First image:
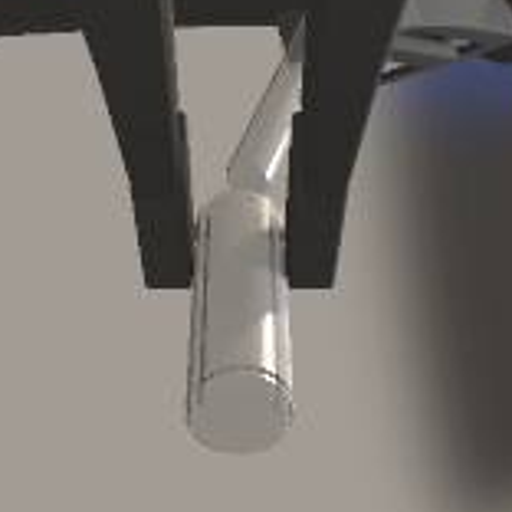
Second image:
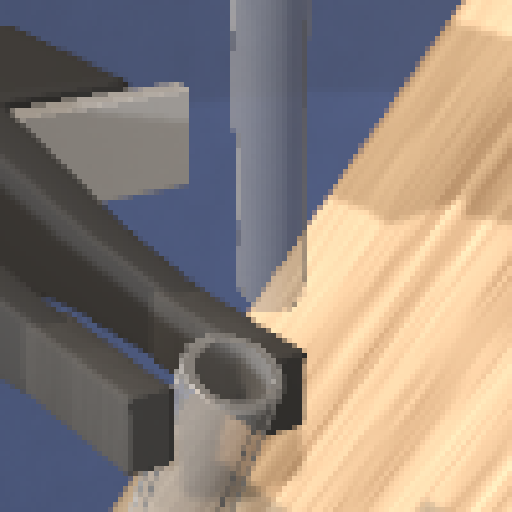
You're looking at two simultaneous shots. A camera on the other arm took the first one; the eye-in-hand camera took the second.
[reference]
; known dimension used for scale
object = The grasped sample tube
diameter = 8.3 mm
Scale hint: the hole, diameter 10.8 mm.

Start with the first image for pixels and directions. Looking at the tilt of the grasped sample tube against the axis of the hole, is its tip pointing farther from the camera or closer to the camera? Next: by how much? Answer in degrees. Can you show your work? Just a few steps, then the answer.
Tip at [246, 181]
30 mm back along its center line: [286, 96]
If it were straight, that would be at [246, 105]
The difference has a component of 11.6 px closer to the camera
At about 4.51 px/mm, that's 11.6 / 4.51 = 2.6 mm
Its rear end leans asin(2.6 / 30) = 5° that way, so its tip points farther from the camera
So: farther, 5°
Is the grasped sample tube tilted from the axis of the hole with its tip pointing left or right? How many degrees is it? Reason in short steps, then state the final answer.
Tip at [246, 181]
30 mm back along its center line: [286, 96]
If it were straight, that would be at [246, 105]
The difference has a component of 40.7 px right
At about 5.11 px/mm, that's 40.7 / 5.11 = 8.0 mm
Its rear end leans asin(8.0 / 30) = 15° that way, so its tip points left
So: left, 15°
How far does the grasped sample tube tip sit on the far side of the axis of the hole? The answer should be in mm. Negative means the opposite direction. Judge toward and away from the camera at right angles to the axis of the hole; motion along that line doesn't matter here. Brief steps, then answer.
The first image: tip at [246, 181], hole at [239, 225]
The second image: tip at [272, 290], hole at [233, 371]
Let g be the gap along the axis, d the offset away from the first image's camera, and s the offset to the right in the first image
s ≈ 1.3 mm
In the first image it looks 7.8 mm out along the axis: 0.54 g - 0.84 d + 0.01 s = 7.8
In the second image it looks 0.9 mm across the axis (right is positive): 0.71 d - 0.7 s = 0.9
Solving: g = 18.4 mm, d = 2.5 mm
So: 2.5
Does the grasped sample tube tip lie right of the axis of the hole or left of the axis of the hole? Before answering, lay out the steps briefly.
Tip at [246, 181], hole at [239, 225]
Gap along the axis ≈ 18.4 mm
Pushed straight in, it lands at [247, 238]
Its miss has a component of 7.9 px right
Scale that way ≈ 6.2 px/mm
Offset = 7.9 / 6.2 = 1.3 mm
So: right
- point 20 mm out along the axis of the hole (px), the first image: [239, 164]
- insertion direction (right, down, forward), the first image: [0.00, 0.68, -0.74]
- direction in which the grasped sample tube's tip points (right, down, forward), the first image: [-0.26, 0.71, -0.65]
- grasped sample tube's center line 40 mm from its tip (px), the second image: [270, 42]
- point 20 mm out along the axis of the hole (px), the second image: [274, 265]
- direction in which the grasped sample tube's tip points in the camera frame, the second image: [-0.03, 0.74, 0.67]
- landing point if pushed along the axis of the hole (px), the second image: [235, 387]
